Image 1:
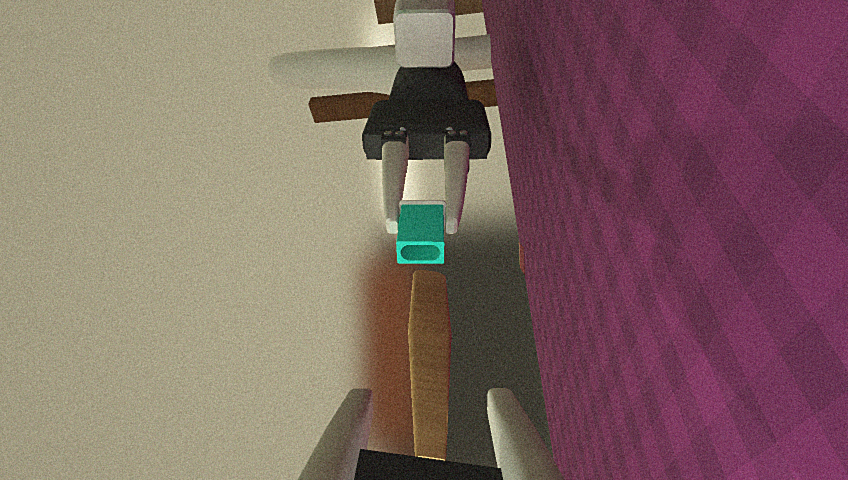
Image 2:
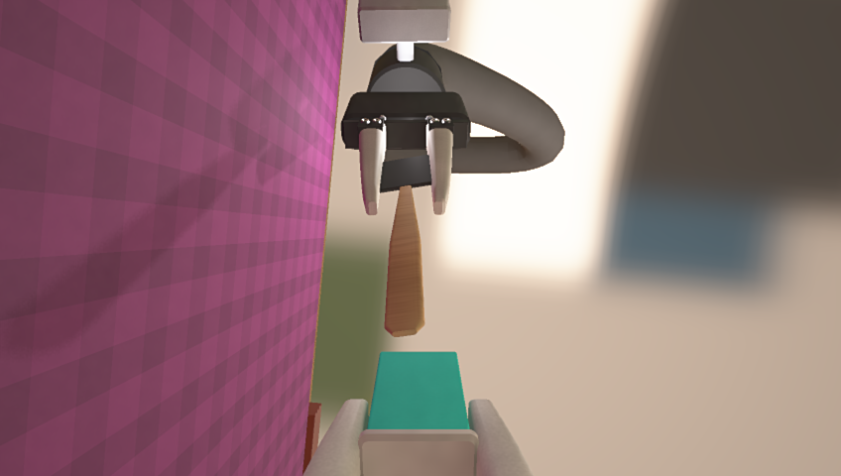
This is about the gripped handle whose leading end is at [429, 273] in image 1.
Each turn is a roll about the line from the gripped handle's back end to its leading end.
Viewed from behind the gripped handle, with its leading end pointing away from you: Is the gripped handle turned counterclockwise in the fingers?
No
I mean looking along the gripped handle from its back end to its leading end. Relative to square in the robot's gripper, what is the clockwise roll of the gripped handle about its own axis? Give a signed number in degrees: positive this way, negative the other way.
9
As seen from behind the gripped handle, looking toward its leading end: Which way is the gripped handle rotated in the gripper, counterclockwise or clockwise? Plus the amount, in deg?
9° clockwise
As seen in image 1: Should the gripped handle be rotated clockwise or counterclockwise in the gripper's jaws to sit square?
Counterclockwise
